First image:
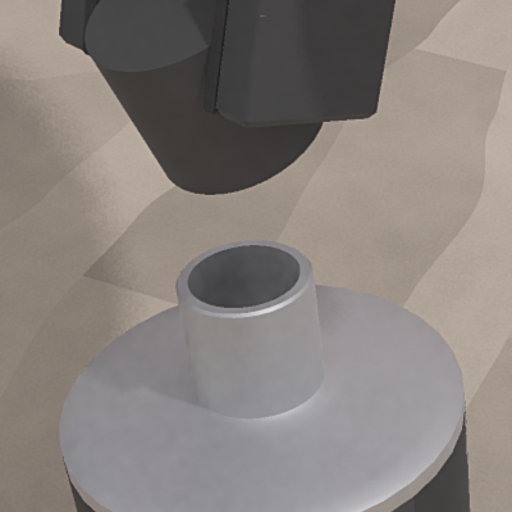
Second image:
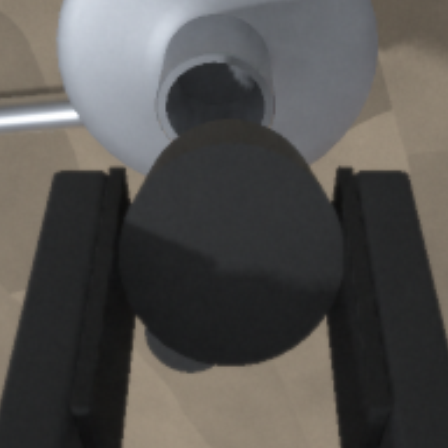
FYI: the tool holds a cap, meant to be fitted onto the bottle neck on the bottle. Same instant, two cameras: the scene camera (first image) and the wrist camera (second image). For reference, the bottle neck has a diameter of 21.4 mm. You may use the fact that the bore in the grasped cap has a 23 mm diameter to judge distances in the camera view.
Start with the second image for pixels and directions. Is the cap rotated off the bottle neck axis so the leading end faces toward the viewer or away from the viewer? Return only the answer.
Away
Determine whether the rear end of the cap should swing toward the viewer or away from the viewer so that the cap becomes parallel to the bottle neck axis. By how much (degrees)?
21° away
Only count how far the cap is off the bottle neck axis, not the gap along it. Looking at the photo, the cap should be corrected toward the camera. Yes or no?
Yes
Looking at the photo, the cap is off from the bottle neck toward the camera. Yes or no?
No
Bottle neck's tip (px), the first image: [244, 275]
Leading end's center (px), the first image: [243, 129]
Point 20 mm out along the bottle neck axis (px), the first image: [226, 161]
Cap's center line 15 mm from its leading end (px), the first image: [201, 54]
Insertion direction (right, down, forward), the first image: [0.07, 0.82, 0.57]
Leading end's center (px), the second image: [230, 206]
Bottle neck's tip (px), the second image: [215, 107]
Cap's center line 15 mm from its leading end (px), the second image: [231, 234]
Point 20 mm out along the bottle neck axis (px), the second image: [212, 167]
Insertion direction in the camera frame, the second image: [0.00, -0.39, 0.92]
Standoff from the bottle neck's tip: 22.1 mm
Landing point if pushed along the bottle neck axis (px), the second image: [230, 136]
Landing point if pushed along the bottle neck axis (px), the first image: [261, 254]
